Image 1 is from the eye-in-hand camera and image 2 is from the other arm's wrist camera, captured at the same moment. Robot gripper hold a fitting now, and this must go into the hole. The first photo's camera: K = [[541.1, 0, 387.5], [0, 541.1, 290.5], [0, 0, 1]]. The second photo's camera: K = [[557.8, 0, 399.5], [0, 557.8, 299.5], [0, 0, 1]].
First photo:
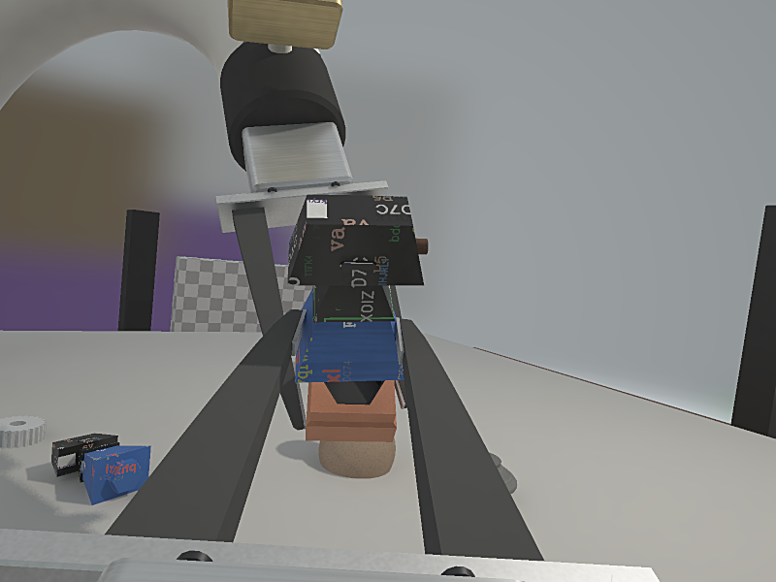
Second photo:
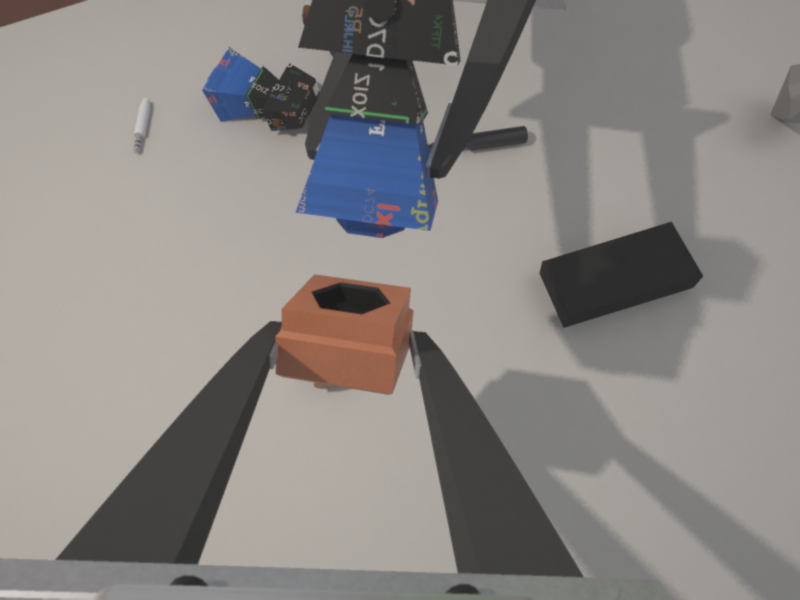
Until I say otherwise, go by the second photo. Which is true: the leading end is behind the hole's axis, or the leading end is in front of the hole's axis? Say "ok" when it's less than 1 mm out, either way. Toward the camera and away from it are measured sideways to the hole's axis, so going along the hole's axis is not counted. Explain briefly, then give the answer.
The second photo: leading end at (370, 225), hole at (350, 297)
The first photo: leading end at (348, 358), hole at (353, 379)
Let g be the gap along the axis, d the offset away from the second photo's camera, and s the offset to the right in the second photo
s ≈ 5.0 mm
In the second photo it looks 22.5 mm out along the axis: 0.92 g + 0.39 d - 0.01 s = 22.5
In the first photo it looks 7.7 mm out along the axis: 0.53 g - 0.79 d - 0.3 s = 7.7
Solving: g = 22.9 mm, d = 3.7 mm
=> Behind
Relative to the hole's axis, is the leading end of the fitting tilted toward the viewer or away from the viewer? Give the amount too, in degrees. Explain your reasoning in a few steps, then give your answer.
If it were straight, the fitting would be seen about 74° from end-on
It's seen about 70° from end-on
Its rear end leans 74 - 70 = 4° toward the viewer, so its leading end points away from the viewer
=> Away, 4°
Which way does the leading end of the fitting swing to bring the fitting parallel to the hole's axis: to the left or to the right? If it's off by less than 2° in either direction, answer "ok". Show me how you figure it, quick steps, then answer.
Leading end at (370, 225)
50 mm back along its center line: (383, 50)
If it were straight, that would be at (380, 50)
The difference has a component of 2.5 px to the right
At about 3.67 px/mm, that's 2.5 / 3.67 = 0.7 mm
Its rear end leans asin(0.7 / 50) = 1° that way, so its leading end points to the left
=> ok
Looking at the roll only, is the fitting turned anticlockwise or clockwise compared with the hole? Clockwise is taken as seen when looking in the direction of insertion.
Anticlockwise
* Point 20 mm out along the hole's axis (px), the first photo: (357, 352)
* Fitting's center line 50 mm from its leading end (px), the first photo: (355, 261)
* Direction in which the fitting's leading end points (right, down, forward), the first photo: [-0.10, 0.70, 0.71]
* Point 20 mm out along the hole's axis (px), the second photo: (353, 237)
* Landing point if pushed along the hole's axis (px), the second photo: (366, 293)
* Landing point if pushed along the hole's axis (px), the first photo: (343, 389)
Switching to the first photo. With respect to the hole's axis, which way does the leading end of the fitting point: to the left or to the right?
Right
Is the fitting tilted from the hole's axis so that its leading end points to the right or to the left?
Right
